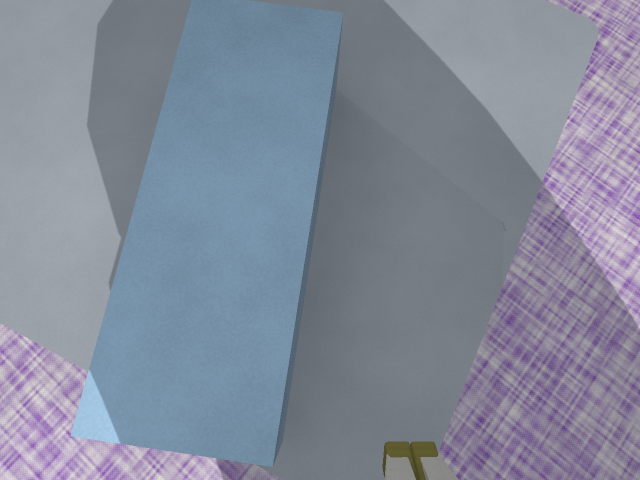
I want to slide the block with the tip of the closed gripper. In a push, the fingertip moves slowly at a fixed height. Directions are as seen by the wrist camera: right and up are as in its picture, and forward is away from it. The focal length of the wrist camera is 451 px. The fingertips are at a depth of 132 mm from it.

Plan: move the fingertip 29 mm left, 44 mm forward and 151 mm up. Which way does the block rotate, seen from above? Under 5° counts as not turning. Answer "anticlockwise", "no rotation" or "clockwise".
anticlockwise
